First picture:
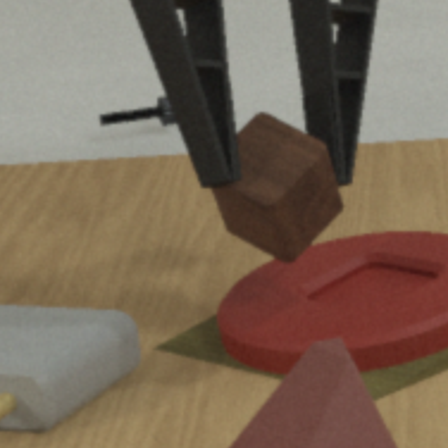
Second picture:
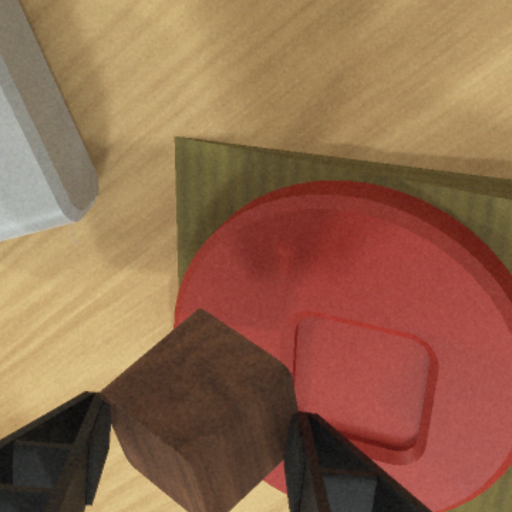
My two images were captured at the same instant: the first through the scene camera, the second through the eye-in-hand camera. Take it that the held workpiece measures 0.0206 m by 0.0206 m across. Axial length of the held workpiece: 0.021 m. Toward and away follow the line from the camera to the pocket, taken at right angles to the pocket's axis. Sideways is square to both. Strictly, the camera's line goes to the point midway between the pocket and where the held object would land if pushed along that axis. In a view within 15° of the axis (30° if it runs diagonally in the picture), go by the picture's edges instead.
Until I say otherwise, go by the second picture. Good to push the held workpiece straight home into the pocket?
Not yet. Swing the held workpiece's back end 14 deg right and 27 deg toward the camera, pivoting on its leading end. Move the held workpiece 15.7 mm right and 5.9 mm away from the camera. Then guide it straight in.
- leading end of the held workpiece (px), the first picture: (284, 216)
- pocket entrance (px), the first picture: (371, 280)
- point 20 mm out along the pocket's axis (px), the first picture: (357, 200)
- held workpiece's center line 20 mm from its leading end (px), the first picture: (265, 160)
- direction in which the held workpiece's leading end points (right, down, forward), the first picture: [0.10, 0.56, 0.82]
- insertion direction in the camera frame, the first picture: [0.12, 0.90, 0.42]
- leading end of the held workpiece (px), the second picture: (251, 376)
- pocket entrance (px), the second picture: (354, 390)
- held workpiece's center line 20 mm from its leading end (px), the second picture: (160, 458)
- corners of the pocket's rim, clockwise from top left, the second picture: (292, 316), (430, 348), (412, 461), (286, 428)
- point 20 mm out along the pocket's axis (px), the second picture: (316, 456)
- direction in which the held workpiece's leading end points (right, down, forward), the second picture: [0.69, -0.65, 0.32]
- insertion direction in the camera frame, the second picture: [0.37, -0.58, 0.73]
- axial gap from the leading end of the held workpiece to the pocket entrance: 18.9 mm
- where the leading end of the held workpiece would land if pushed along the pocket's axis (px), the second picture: (292, 318)
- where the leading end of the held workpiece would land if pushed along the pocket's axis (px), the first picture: (299, 292)
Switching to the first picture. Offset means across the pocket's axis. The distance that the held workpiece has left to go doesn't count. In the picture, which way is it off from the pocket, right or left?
left
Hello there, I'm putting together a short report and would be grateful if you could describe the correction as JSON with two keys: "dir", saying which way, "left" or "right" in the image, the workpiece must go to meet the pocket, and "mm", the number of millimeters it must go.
{"dir": "right", "mm": 16.8}
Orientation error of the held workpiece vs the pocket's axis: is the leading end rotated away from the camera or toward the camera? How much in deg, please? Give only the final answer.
away, 30 deg
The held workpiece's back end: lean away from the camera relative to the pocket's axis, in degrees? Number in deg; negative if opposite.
-30
